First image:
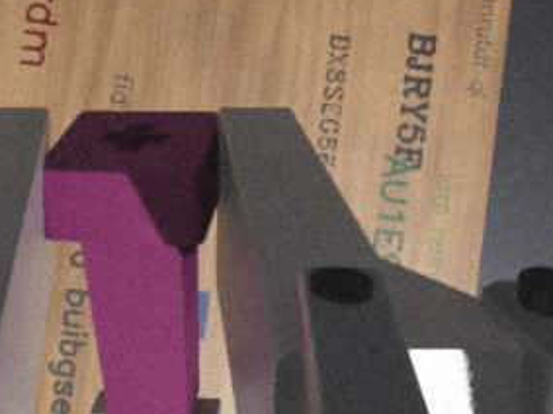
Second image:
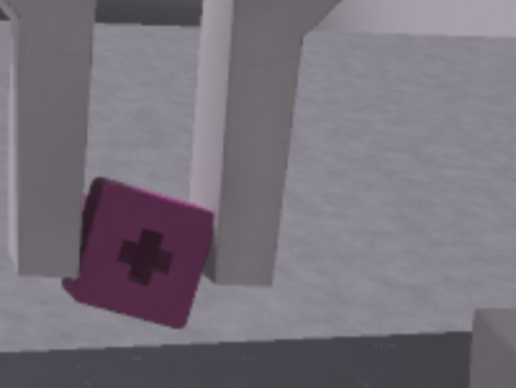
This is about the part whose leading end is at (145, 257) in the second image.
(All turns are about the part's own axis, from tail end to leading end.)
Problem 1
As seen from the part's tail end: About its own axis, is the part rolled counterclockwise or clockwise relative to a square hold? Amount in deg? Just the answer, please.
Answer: 13° counterclockwise
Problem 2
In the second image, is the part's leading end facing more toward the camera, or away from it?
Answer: Toward
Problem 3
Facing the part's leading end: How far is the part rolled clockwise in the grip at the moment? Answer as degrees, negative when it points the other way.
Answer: 13
